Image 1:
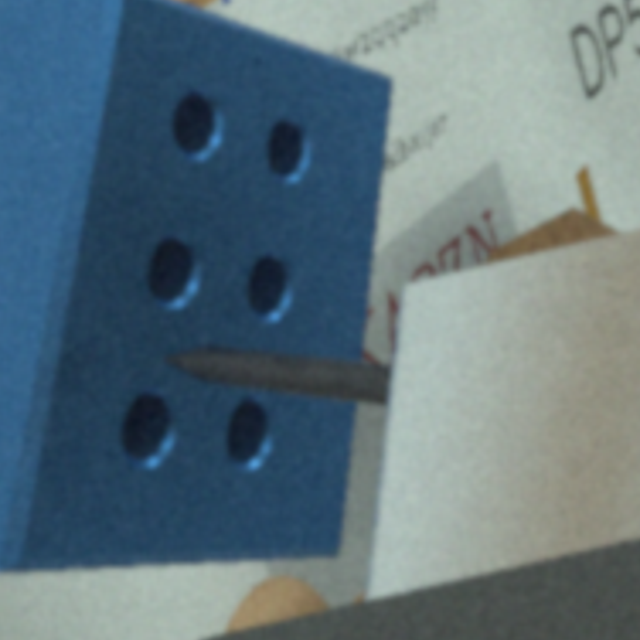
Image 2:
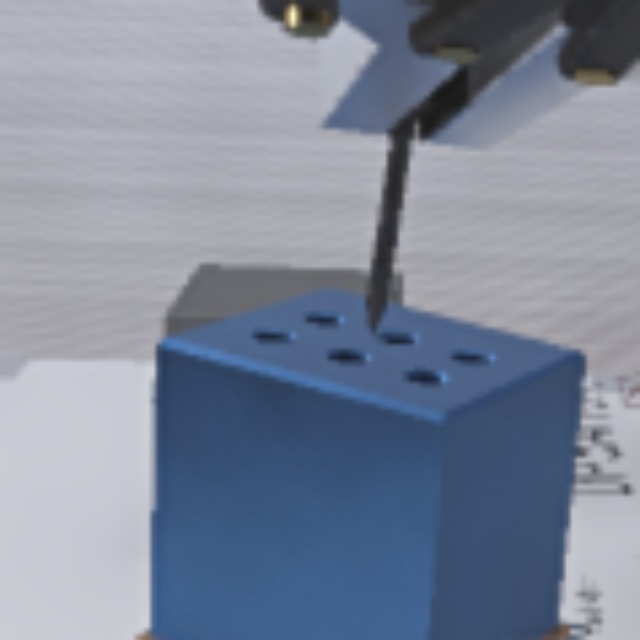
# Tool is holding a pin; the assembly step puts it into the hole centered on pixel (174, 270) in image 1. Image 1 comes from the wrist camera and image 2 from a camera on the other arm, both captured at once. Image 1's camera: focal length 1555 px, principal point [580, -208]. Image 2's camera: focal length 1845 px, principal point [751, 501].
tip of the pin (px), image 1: [164, 358]
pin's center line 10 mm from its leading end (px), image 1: [272, 371]
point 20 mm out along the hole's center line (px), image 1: [371, 274]
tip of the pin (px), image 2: [372, 334]
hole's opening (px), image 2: [347, 356]
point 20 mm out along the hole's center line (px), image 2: [356, 206]
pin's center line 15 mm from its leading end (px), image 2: [389, 218]
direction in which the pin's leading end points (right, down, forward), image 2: [-0.20, 0.93, 0.29]
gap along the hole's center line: 6 mm
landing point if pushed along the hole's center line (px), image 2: [369, 377]
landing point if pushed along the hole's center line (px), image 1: [110, 355]
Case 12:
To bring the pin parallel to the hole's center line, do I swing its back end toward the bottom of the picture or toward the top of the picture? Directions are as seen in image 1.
up
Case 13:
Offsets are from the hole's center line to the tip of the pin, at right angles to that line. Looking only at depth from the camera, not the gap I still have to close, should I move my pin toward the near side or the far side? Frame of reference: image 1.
Toward the far side.
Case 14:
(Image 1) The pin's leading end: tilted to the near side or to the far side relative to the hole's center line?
near side
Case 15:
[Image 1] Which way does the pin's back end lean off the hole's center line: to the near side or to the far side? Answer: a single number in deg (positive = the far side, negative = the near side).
4.5
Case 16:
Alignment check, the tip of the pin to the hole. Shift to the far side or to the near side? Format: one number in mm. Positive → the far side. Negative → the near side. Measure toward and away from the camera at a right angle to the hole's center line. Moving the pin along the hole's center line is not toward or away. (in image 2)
8
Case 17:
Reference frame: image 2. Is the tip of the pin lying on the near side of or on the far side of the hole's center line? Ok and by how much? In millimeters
near side, 8 mm
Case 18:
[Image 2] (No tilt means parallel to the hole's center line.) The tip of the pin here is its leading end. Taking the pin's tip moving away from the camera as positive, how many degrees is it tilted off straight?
-2.6°
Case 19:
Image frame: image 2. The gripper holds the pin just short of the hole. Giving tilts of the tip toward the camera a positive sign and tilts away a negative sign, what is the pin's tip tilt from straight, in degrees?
+2.6°
